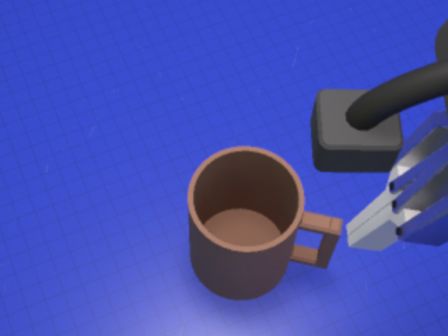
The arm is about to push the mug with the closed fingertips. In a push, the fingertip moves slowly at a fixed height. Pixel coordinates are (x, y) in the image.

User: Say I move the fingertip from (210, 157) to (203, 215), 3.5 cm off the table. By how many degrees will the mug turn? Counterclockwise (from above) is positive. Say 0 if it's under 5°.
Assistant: 17

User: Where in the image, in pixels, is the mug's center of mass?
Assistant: (250, 232)

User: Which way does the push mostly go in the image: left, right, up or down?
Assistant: down
